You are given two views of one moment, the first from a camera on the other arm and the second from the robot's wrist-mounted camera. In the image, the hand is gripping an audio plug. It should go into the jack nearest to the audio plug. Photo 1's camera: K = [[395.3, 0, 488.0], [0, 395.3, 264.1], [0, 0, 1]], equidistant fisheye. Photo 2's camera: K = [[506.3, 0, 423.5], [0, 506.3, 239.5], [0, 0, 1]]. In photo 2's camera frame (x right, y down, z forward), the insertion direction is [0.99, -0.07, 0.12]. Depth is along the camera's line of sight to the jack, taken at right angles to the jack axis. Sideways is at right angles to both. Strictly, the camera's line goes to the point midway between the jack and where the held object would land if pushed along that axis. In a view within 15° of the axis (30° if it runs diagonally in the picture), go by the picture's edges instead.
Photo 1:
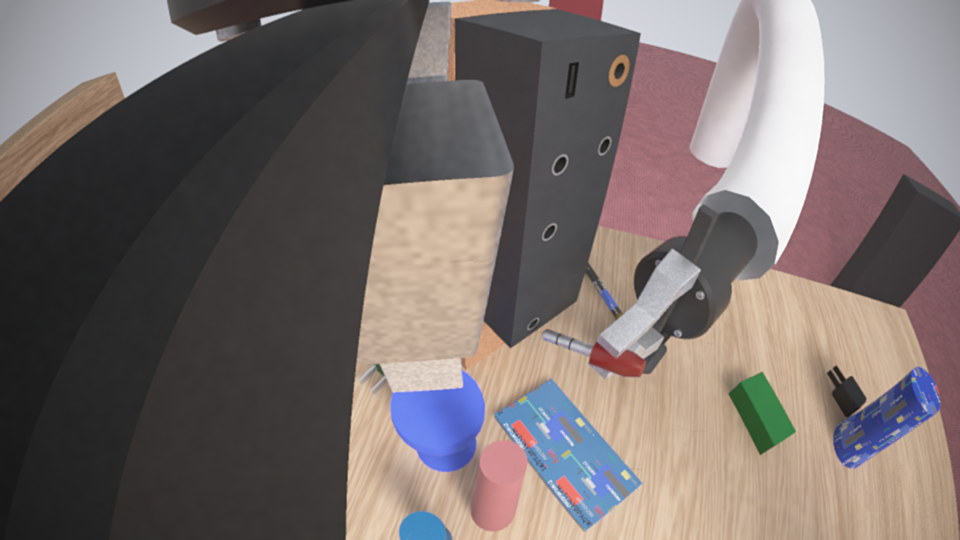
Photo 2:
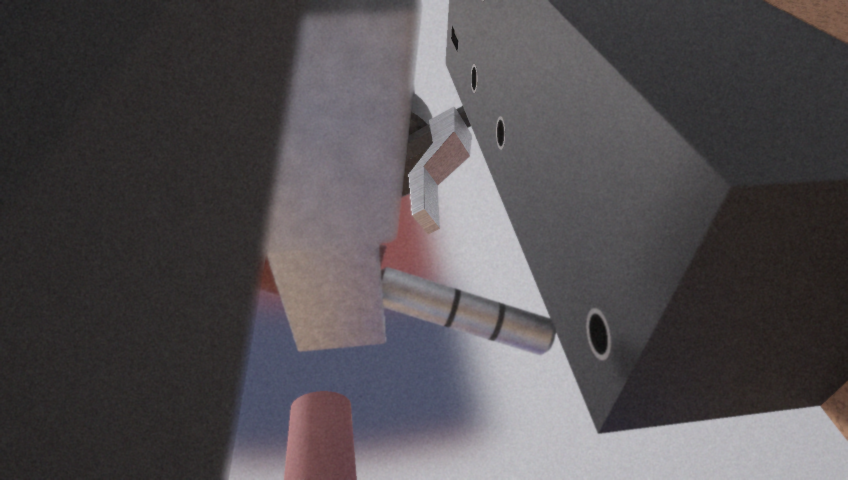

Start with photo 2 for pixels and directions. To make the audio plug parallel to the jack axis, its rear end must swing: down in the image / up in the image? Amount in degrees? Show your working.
Tip at (550, 338)
20 mm back along its center line: (434, 302)
If it were straight, that would be at (429, 350)
The difference has a component of 47.5 px up in the image
At about 6.31 px/mm, that's 47.5 / 6.31 = 7.5 mm
Its rear end leans asin(7.5 / 20) = 22° that way, so its tip points down in the image
Answer: Down, 22°

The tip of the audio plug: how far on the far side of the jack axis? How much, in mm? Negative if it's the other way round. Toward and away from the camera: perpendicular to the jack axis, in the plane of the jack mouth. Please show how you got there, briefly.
Photo 2: tip at (550, 338), jack at (598, 333)
Photo 1: tip at (544, 333), jack at (533, 323)
Let g be the gap along the axis, d the offset away from photo 2's camera, and s the offset downward in photo 2
s ≈ -0.1 mm
In photo 2 it looks 7.6 mm out along the axis: 0.91 g + 0.42 d = 7.6
In photo 1 it looks 7.8 mm out along the axis: 0.93 g - 0.33 d + 0.16 s = 7.8
Solving: g = 8.4 mm, d = -0.1 mm
Answer: -0.1

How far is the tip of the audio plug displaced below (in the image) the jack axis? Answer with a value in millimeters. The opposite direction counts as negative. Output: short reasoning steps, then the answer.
Tip at (550, 338), jack at (598, 333)
Gap along the axis ≈ 8.4 mm
Pushed straight in, it lands at (598, 333)
Its miss has a component of 0.5 px up in the image
Scale that way ≈ 6.18 px/mm
Offset = 0.5 / 6.18 = 0.1 mm
Answer: -0.1
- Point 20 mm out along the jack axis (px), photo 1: (559, 348)
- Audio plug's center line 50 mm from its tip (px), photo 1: (632, 365)
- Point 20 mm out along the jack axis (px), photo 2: (480, 345)
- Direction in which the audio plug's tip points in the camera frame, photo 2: [0.95, 0.30, 0.05]
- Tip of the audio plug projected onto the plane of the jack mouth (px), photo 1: (533, 323)
